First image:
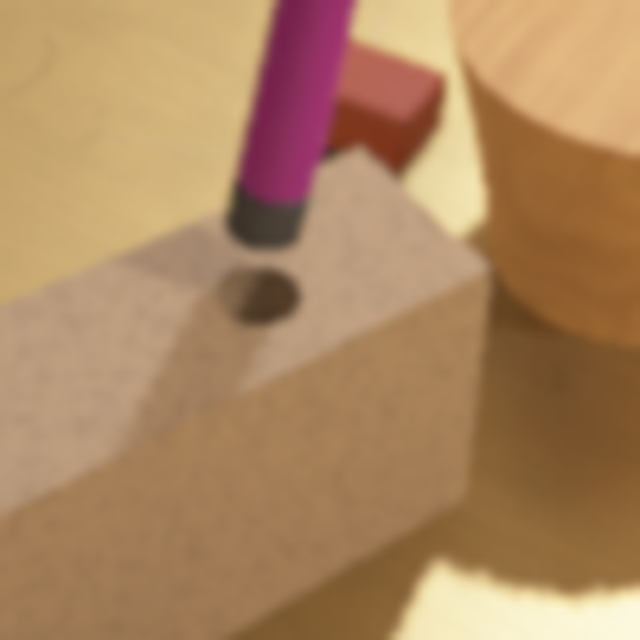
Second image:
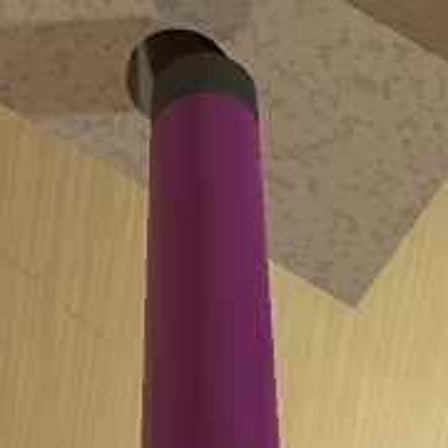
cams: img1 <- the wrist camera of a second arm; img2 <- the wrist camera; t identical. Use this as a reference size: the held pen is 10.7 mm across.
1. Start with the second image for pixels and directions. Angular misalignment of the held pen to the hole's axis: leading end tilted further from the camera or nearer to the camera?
nearer
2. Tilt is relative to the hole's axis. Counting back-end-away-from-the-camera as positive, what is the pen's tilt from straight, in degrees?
4 degrees
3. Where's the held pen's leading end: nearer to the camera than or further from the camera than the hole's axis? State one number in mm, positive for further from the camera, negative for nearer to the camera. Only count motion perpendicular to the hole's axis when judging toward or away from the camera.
-3
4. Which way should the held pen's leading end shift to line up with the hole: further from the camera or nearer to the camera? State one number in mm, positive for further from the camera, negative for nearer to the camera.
+3
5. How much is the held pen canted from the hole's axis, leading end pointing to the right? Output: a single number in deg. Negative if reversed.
-9
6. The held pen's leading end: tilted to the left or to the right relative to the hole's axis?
left
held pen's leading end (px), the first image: (261, 232)
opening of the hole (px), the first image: (258, 295)
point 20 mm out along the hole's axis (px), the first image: (264, 176)
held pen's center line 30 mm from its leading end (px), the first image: (306, 41)
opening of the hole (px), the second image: (179, 79)
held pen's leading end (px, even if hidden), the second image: (204, 94)
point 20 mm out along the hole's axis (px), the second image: (151, 161)
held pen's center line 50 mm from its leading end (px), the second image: (209, 409)
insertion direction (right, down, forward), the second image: [0.14, -0.33, 0.93]
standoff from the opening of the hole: 7 mm
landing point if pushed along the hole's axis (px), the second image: (212, 66)
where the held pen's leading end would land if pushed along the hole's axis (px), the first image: (259, 274)
